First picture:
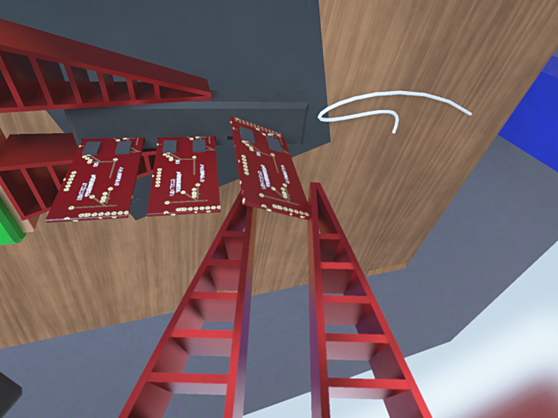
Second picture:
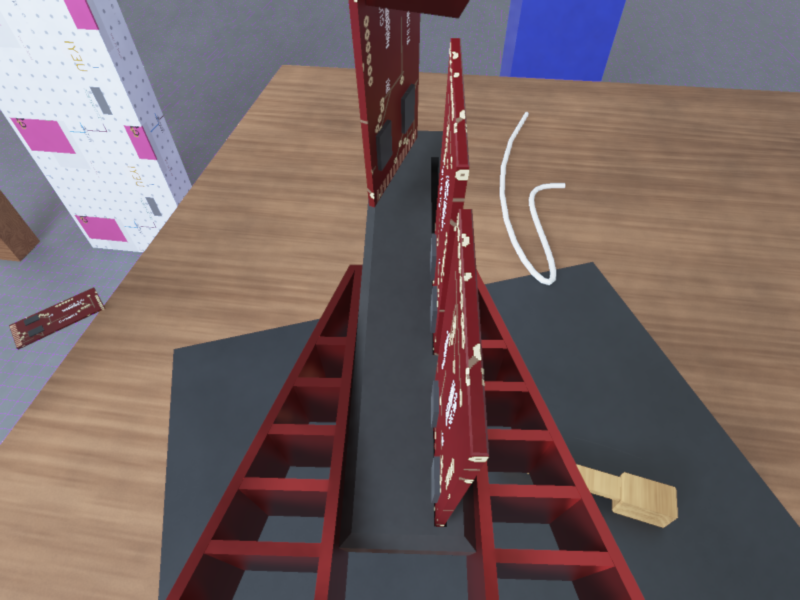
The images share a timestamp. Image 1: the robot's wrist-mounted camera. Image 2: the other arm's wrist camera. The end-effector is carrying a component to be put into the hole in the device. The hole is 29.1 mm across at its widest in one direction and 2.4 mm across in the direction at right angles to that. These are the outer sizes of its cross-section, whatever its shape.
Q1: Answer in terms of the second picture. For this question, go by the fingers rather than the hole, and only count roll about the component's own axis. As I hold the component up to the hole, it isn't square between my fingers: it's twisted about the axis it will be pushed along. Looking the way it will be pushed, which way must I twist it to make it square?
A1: Counterclockwise
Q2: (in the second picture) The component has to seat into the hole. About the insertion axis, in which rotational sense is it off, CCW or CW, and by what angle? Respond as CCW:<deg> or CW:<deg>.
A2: CW:22
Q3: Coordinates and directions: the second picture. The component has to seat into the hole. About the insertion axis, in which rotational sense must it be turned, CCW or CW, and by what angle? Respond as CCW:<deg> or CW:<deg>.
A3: CCW:22
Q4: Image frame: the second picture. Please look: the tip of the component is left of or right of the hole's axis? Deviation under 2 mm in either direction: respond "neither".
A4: left
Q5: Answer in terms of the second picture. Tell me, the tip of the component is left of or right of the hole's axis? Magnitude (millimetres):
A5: left, 11.3 mm
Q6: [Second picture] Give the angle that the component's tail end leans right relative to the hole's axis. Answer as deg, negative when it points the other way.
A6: 0
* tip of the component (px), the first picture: [257, 126]
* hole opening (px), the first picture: [254, 137]
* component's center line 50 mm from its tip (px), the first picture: [274, 190]
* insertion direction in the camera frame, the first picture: [-0.18, -0.68, 0.71]
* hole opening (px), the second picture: [435, 193]
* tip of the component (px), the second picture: [394, 170]
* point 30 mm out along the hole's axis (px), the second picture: [442, 98]
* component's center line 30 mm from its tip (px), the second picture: [391, 63]
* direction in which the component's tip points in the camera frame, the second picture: [0.01, 0.52, 0.86]
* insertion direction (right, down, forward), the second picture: [0.01, 0.52, 0.86]
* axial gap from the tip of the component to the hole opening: 8.5 mm
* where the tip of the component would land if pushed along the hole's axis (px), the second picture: [395, 193]
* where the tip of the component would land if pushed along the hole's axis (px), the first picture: [255, 118]
